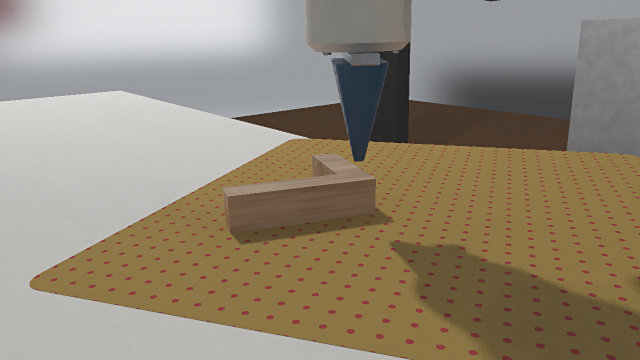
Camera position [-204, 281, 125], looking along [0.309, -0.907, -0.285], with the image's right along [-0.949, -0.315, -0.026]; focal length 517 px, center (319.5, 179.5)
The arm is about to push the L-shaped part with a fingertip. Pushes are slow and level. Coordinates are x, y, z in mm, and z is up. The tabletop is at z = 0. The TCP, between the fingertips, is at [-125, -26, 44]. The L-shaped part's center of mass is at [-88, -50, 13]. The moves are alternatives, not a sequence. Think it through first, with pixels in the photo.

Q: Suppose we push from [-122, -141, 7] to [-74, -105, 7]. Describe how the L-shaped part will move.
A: Center of mass: [315, 191]
Path: [388, 168] to [321, 176]
Looking along the push, its line passes 53 mm right of the center of mass.
Pushing on the right turns it counterclockwise.
Answer: It slides, and turns counterclockwise by about 15° (seen from above).

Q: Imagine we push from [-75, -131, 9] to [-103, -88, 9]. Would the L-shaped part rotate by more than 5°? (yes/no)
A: Center of mass: [315, 191]
Path: [331, 166] to [350, 183]
Looking along the push, its line passes 34 mm left of the center of mass.
Pushing on the left turns it clockwise.
Answer: yes

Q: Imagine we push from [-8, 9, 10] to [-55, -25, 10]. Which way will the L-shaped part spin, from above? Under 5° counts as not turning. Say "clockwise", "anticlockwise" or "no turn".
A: Center of mass: [315, 191]
Path: [173, 213] to [259, 202]
The line of the push goes through the center of mass.
That leaves almost no lever to turn it.
Answer: no turn
